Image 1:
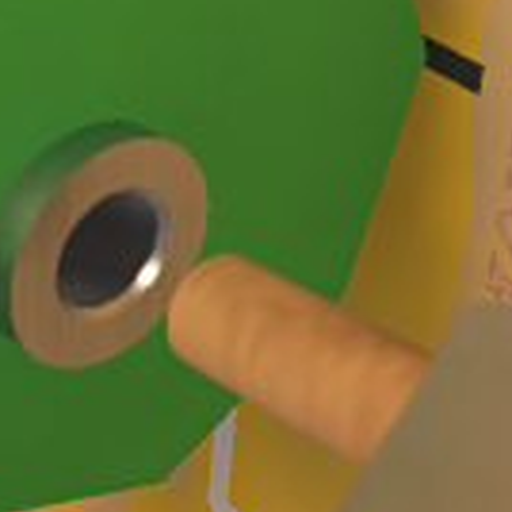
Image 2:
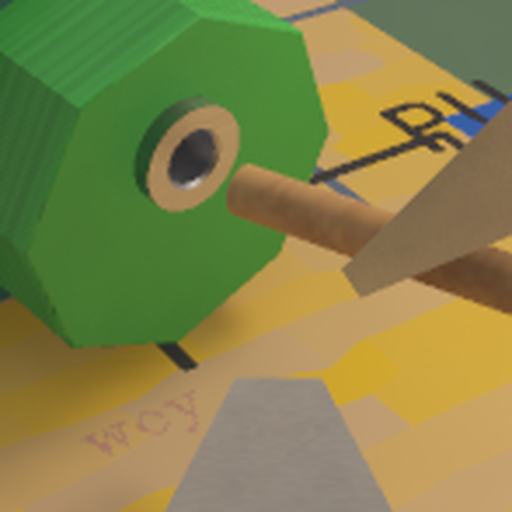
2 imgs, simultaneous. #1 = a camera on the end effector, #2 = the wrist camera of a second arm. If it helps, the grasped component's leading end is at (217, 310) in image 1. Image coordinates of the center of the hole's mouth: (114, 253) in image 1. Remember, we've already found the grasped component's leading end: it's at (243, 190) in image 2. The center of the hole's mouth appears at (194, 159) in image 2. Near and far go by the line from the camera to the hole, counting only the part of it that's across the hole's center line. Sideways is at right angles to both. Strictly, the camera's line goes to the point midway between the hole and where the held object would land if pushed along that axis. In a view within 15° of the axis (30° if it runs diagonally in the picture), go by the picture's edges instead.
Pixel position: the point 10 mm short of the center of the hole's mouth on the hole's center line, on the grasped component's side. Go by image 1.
(195, 304)

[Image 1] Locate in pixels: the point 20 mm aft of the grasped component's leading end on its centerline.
(377, 400)

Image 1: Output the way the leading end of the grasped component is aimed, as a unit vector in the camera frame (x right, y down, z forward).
[-0.70, -0.20, 0.69]

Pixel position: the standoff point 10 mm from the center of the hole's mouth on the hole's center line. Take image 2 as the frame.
(230, 184)

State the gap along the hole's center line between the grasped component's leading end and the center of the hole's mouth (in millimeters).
12.5 mm

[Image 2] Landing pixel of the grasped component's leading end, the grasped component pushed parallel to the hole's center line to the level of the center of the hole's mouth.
(197, 158)

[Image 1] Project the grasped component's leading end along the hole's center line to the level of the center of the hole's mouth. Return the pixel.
(114, 246)

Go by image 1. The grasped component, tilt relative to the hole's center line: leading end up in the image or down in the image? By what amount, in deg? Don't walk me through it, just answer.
Down, 1°

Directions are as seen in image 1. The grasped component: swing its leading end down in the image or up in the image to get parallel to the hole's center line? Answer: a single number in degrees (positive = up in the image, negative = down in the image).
1

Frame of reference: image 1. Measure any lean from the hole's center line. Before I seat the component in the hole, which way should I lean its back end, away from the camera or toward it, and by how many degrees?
Away from the camera, by 13 degrees.

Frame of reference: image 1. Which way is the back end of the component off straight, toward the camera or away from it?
Toward the camera, by 13°.

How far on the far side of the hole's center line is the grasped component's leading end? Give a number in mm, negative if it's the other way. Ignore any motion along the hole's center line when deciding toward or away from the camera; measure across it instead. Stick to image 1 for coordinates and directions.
-0.5
